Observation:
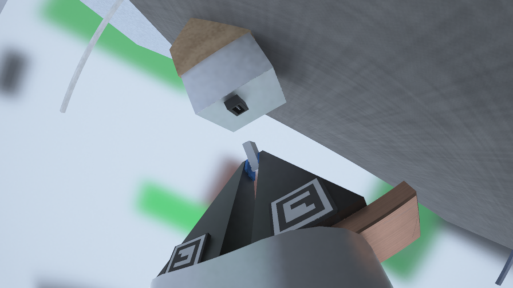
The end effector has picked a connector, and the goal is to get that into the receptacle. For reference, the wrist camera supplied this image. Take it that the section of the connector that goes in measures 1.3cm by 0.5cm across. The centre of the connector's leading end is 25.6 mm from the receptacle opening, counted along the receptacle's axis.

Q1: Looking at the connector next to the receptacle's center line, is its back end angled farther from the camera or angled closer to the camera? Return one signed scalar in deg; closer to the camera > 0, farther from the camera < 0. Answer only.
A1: -4
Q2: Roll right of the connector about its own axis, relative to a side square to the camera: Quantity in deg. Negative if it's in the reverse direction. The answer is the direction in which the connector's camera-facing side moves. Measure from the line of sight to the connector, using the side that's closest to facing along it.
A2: -13
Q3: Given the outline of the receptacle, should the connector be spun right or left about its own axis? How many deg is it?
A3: 1 degree right
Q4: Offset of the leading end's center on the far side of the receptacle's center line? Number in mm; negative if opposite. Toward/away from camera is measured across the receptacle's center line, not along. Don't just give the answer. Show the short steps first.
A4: Leading end at (248, 142), receptacle at (238, 109)
Gap along the axis ≈ 25.6 mm
Pushed straight in, it lands at (231, 108)
Its miss has a component of 3.9 px closer to the camera
Scale that way ≈ 0.6 px/mm
Offset = 3.9 / 0.6 = 6.5 mm
Answer: -6.5
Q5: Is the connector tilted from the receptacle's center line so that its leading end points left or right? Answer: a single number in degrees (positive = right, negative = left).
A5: 4
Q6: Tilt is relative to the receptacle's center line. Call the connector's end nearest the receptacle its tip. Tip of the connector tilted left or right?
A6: Right
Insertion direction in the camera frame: [-0.44, -0.87, 0.22]
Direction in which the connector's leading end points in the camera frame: [-0.38, -0.91, 0.16]
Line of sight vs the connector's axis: 80 degrees
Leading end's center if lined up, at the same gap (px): (255, 142)
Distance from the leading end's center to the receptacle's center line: 7.5 mm
